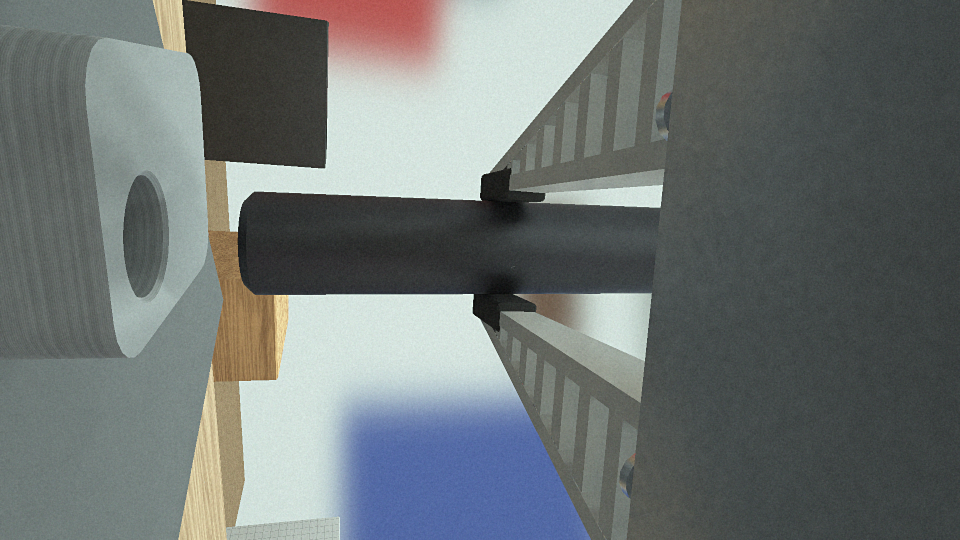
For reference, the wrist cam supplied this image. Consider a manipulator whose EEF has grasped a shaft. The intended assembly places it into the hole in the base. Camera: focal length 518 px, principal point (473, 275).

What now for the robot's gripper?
Move the shaft 1 mm up in the image and 12 mm towards the camera. Then guide it straight in.
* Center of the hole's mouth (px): (148, 237)
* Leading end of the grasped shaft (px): (246, 243)
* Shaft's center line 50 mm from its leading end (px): (461, 247)
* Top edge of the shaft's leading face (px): (246, 200)
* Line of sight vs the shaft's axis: 80°
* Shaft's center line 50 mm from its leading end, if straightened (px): (460, 251)
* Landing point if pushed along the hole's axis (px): (167, 240)
